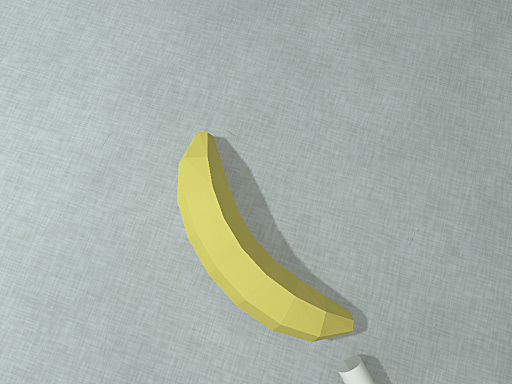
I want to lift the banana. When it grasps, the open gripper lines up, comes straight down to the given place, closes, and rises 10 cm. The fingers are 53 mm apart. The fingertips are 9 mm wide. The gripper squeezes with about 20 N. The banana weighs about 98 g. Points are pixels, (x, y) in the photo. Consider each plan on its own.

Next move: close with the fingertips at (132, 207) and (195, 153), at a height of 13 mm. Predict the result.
A finger hits the banana on the way in.

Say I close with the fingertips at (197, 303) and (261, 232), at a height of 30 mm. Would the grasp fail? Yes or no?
Yes

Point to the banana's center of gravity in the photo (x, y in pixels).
(241, 248)
